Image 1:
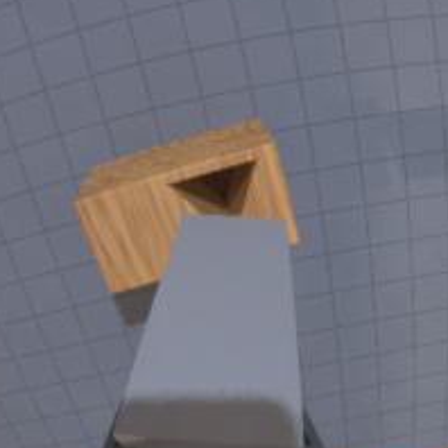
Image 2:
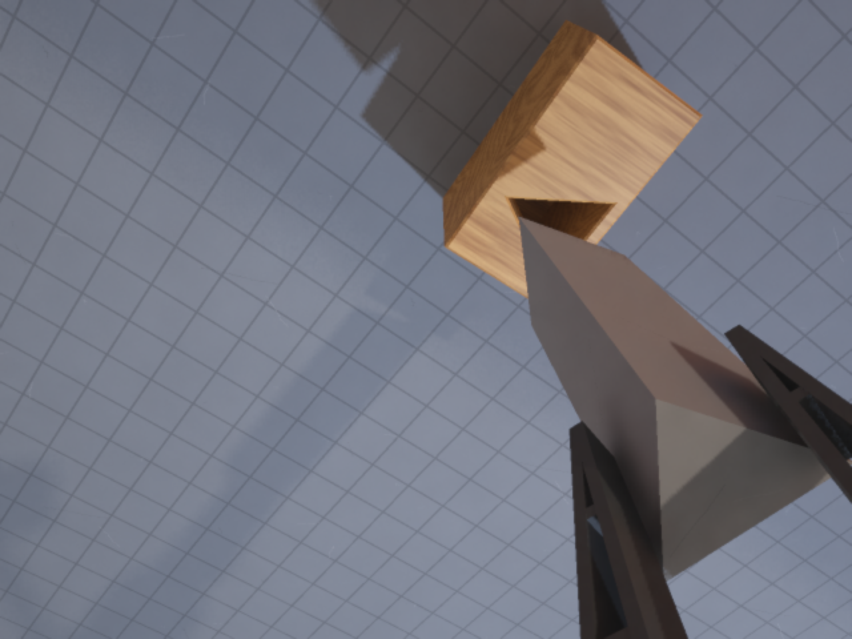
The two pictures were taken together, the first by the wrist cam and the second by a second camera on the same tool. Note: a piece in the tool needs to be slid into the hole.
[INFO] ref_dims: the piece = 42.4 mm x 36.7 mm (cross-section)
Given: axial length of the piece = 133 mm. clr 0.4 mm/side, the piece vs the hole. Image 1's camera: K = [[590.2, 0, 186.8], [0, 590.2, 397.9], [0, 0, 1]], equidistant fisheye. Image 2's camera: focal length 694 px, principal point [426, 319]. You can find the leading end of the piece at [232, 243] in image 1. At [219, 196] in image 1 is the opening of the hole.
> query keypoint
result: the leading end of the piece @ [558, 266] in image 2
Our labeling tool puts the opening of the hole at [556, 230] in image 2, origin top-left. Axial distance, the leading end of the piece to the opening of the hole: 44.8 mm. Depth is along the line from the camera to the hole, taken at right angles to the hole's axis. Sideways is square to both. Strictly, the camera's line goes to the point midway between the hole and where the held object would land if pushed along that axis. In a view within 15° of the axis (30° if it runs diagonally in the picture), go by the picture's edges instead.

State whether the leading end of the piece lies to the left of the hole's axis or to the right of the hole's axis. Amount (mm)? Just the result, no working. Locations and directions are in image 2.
Left, 4.8 mm

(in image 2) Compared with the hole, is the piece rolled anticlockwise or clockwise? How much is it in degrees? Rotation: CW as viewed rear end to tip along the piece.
Clockwise, 17 deg

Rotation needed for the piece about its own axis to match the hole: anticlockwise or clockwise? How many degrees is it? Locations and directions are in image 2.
Anticlockwise, 17 deg

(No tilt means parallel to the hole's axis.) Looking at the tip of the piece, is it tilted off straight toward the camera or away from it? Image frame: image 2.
Away

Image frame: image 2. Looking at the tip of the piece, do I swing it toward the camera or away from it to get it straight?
Toward

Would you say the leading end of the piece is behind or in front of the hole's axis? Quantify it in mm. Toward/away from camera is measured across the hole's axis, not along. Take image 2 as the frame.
In front, 5.1 mm

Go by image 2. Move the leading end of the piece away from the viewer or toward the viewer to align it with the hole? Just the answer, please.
Away

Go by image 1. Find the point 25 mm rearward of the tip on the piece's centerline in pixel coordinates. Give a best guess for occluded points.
[230, 269]

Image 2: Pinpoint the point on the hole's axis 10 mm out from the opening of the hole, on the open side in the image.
[560, 238]

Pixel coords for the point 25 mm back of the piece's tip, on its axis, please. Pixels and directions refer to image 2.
[575, 289]

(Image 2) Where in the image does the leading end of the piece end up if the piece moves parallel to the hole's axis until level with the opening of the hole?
[541, 224]

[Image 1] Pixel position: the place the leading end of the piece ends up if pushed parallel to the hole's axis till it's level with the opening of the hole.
[226, 208]
